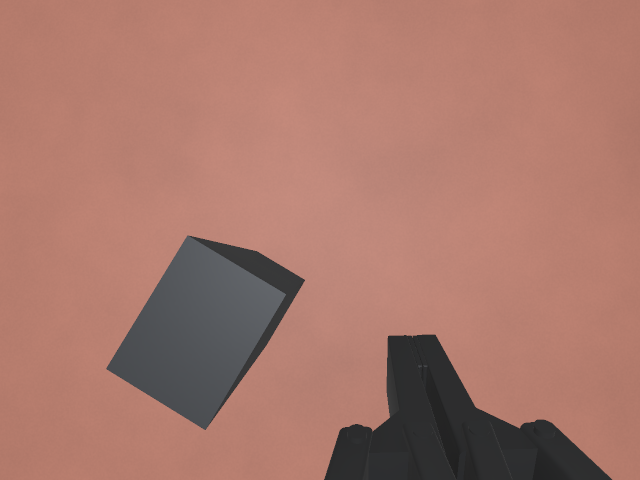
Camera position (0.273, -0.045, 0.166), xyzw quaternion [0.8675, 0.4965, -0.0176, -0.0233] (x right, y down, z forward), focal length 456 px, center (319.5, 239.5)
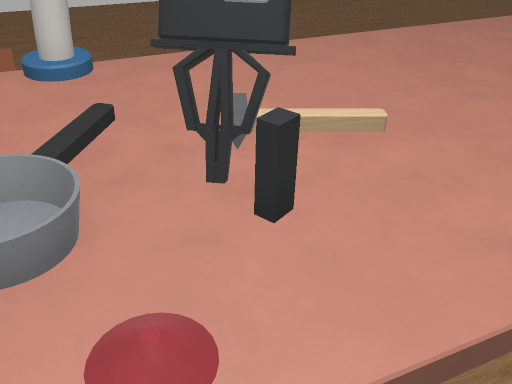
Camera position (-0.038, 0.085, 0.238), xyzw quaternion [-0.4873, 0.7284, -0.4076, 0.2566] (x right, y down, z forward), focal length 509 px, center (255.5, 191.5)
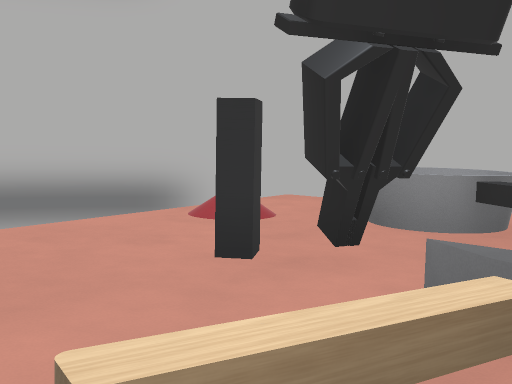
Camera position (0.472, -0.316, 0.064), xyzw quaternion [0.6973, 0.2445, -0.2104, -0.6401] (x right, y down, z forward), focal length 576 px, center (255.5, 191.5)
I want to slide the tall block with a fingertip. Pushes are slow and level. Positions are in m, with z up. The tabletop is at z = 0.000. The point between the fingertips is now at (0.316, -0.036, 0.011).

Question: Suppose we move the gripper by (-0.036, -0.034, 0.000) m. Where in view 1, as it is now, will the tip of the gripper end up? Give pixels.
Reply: (267, 322)

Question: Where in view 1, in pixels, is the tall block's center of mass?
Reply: (240, 308)

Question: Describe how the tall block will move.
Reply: It slides, and turns clockwise by about 15° (seen from above).

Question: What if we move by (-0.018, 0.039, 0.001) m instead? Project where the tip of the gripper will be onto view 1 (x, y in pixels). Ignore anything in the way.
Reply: (483, 258)

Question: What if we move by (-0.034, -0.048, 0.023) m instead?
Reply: (218, 364)
